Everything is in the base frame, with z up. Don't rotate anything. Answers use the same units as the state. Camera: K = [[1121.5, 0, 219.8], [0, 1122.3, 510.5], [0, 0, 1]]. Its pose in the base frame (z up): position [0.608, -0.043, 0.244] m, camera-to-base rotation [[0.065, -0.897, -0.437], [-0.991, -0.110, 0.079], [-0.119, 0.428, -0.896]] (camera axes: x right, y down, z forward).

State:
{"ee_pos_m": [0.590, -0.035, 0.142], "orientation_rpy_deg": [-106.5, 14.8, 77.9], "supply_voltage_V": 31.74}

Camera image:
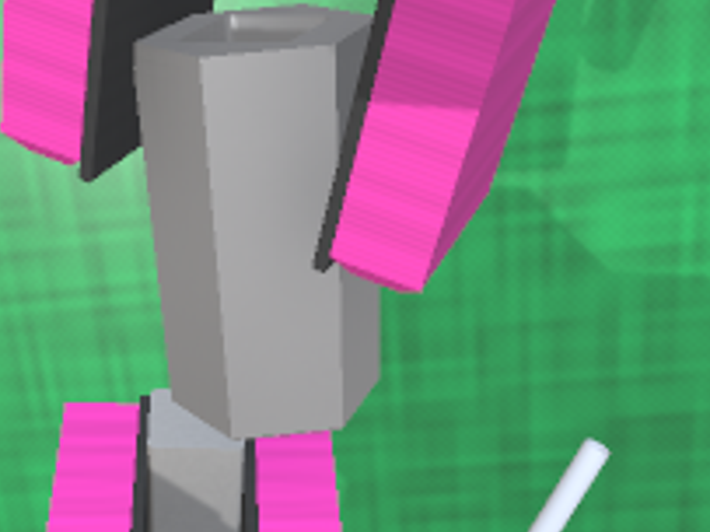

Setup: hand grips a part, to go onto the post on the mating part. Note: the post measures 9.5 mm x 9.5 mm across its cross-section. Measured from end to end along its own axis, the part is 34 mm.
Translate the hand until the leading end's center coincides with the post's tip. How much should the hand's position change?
[-0.003, 0.008, 0.000]

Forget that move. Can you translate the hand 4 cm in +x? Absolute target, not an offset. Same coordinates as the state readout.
[0.630, -0.035, 0.142]
